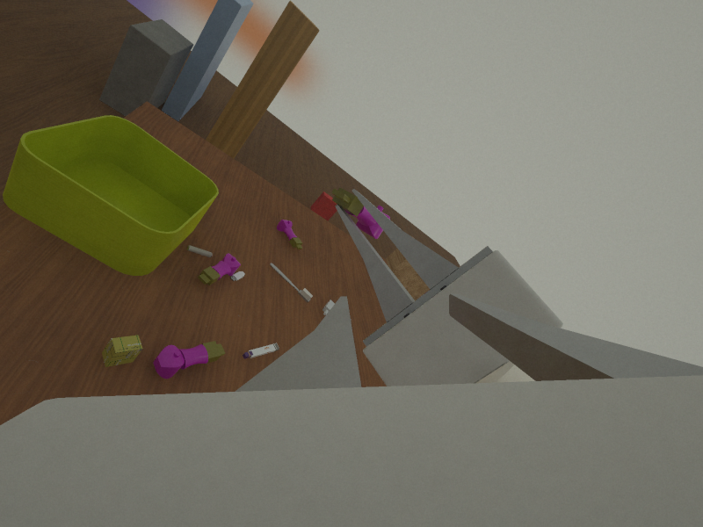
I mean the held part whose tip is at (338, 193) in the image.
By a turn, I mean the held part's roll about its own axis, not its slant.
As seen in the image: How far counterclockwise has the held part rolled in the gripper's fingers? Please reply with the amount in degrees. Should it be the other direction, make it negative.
20

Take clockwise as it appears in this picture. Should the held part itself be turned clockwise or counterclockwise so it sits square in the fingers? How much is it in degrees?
Clockwise, 20 deg

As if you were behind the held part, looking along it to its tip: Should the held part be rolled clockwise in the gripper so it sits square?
No

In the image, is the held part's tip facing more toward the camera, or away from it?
Toward
